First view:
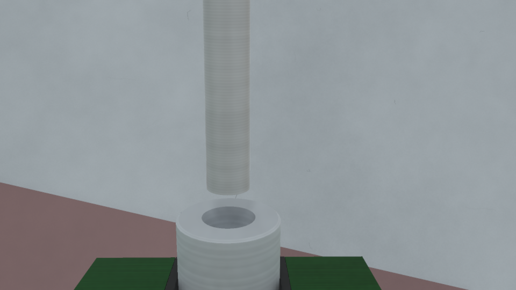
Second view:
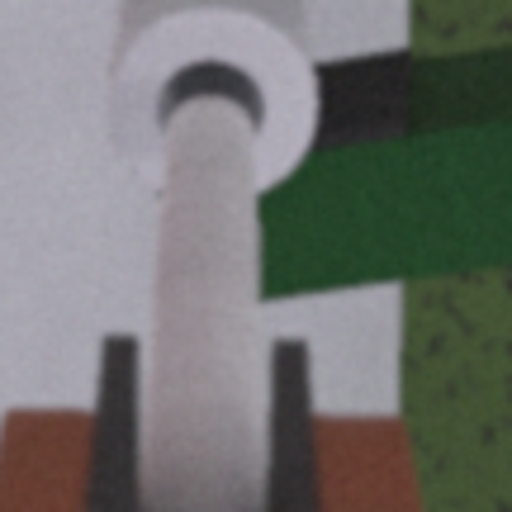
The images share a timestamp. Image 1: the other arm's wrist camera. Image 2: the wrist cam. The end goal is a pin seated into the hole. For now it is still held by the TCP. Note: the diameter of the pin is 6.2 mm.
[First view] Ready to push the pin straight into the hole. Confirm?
Yes. It's lined up and straight, so slide it straight in.
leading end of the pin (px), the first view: (228, 187)
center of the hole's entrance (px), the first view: (228, 217)
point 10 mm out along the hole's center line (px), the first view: (227, 151)
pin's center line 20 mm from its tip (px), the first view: (226, 47)
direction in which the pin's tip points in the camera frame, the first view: [-0.01, 0.96, 0.29]
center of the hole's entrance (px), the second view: (210, 110)
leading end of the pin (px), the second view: (210, 137)
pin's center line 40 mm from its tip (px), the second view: (203, 461)
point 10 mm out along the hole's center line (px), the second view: (209, 169)
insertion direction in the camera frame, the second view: [-0.03, -0.53, 0.85]
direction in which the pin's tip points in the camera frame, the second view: [-0.03, -0.53, 0.85]
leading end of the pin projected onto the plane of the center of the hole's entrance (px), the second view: (210, 110)
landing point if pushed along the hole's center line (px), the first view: (228, 217)
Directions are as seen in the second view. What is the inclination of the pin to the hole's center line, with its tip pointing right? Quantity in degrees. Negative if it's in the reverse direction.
0
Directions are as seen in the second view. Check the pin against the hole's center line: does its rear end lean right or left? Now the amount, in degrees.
0 deg
